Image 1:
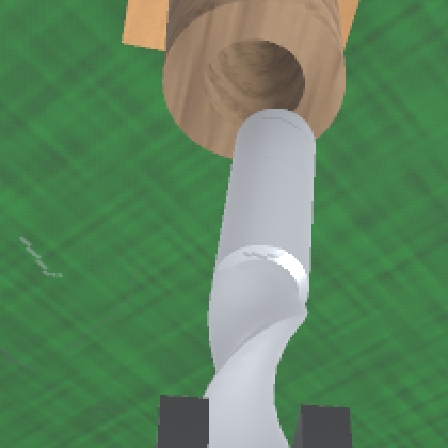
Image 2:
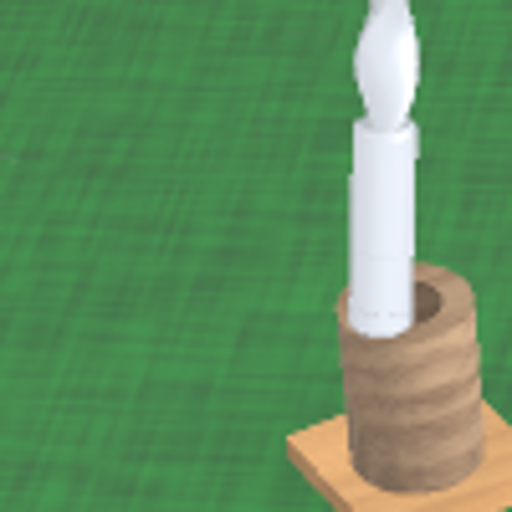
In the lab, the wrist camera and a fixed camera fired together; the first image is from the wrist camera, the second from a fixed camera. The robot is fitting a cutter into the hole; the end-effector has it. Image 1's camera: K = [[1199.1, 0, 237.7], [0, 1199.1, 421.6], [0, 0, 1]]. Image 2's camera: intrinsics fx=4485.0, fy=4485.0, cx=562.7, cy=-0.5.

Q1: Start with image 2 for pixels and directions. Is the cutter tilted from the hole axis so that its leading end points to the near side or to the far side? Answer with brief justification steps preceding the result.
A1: If it were straight, the cutter would be seen about 54° from end-on
It's seen about 63° from end-on
Its tail end leans 63 - 54 = 9° to the far side, so its leading end points to the near side
So: Near side
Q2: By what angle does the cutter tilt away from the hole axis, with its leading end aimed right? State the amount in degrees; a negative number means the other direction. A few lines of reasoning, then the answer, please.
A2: Leading end at x=380, y=326
50 mm back along its center line: x=387, y=25
If it were straight, that would be at x=356, y=53
The difference has a component of 33.4 px right
At about 6.78 px/mm, that's 33.4 / 6.78 = 4.9 mm
Its tail end leans asin(4.9 / 50) = 6° that way, so its leading end points left
So: -6
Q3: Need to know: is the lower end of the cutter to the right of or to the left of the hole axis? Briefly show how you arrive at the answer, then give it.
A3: Leading end at x=380, y=326, hole at x=405, y=303
Gap along the axis ≈ 0.9 mm
Pushed straight in, it lands at x=380, y=331
Its miss has a component of 26.9 px left
Scale that way ≈ 6.52 px/mm
Offset = 26.9 / 6.52 = 4.1 mm
So: Left
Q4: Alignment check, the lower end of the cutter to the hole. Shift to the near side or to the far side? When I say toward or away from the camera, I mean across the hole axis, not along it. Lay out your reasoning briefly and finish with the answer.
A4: Image 2: leading end at x=380, y=326, hole at x=405, y=303
Image 1: leading end at x=275, y=142, hole at x=254, y=85
Let g be the gap along the axis, d the offset away from image 2's camera, and s the offset to the right in image 2
s ≈ -4.1 mm
In image 2 it looks -3.2 mm out along the axis: 0.81 g + 0.59 d = -3.2
In image 1 it looks 6.7 mm out along the axis: 0.54 g - 0.54 d - 0.65 s = 6.7
Solving: g = 0.9 mm, d = -6.6 mm
So: Far side
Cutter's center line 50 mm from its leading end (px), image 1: x=249, y=387
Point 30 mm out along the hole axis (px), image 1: x=256, y=253
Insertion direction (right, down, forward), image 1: [0.00, -0.75, 0.66]
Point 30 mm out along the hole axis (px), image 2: x=391, y=142
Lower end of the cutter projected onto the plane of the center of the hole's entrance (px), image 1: x=275, y=138
